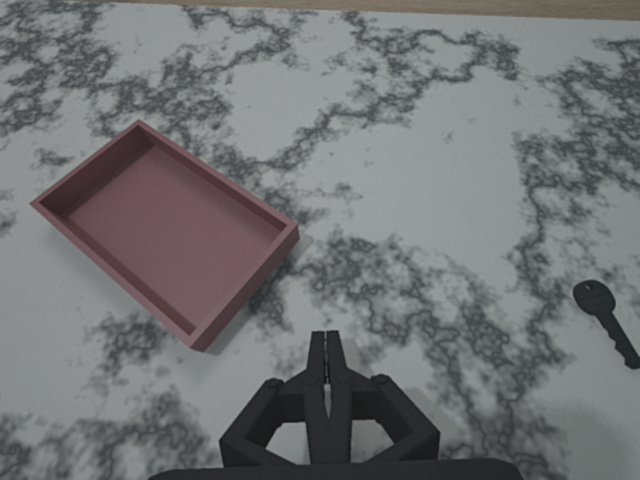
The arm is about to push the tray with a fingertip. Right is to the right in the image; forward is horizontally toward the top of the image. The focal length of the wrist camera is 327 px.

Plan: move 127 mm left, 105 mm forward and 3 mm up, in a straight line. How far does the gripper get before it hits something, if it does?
About 43 mm

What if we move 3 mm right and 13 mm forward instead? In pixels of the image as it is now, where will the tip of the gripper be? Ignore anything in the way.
(331, 316)

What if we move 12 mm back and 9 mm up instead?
(325, 366)

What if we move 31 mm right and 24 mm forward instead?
(383, 296)
